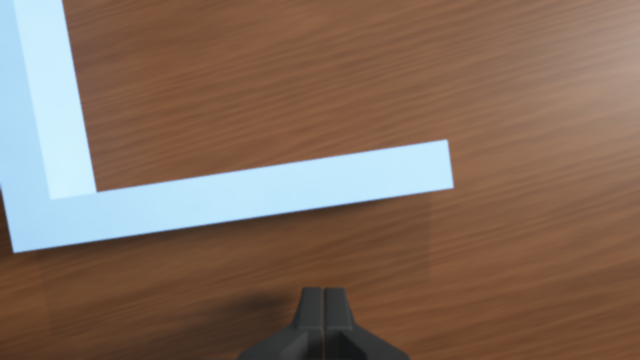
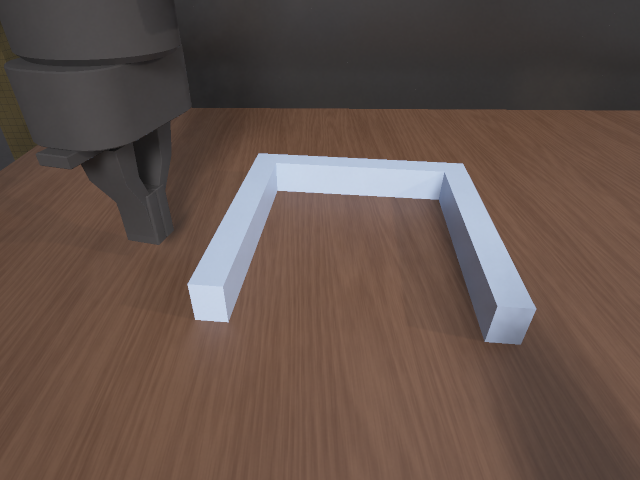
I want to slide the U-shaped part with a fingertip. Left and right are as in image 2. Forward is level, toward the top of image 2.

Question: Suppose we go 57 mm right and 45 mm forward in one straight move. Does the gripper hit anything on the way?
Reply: Yes
